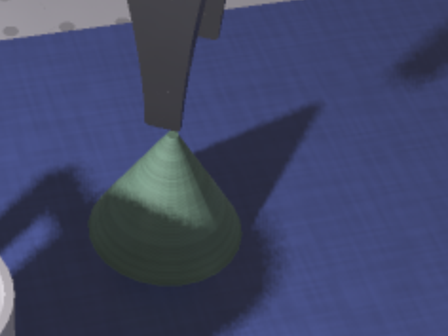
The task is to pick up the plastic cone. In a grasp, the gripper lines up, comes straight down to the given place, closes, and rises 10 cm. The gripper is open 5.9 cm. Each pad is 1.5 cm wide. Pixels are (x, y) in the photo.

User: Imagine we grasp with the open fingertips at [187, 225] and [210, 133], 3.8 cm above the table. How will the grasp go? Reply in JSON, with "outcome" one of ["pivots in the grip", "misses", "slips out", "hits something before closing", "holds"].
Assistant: {"outcome": "slips out"}
